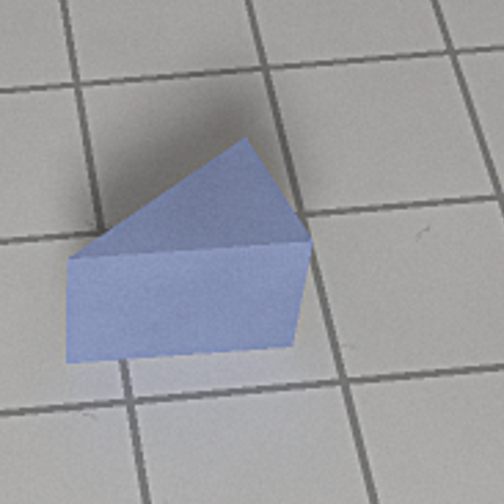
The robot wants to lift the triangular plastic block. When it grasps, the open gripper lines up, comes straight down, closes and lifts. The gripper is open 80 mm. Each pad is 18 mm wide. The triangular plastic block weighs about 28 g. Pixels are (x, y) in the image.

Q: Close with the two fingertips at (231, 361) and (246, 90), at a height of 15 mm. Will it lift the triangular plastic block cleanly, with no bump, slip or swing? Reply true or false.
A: true
